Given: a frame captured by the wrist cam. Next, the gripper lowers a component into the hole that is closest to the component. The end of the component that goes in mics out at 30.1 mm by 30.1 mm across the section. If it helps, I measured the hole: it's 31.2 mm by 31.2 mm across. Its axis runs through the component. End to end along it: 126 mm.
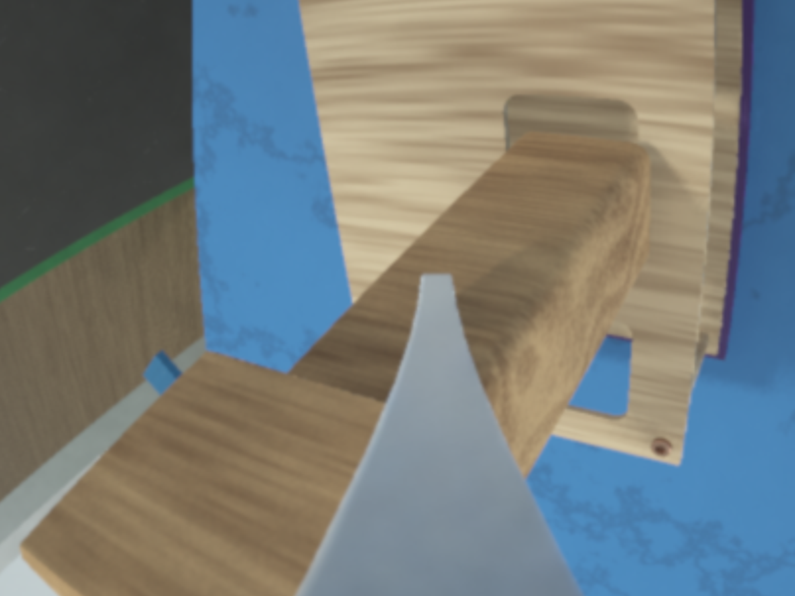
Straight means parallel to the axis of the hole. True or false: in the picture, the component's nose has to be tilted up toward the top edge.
False
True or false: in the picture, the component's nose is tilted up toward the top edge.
True
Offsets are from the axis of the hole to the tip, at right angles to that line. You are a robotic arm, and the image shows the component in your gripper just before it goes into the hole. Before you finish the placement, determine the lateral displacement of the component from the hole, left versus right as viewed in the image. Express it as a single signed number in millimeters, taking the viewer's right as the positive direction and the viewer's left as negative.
+4.9 mm
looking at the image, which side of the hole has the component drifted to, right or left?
right
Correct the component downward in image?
No
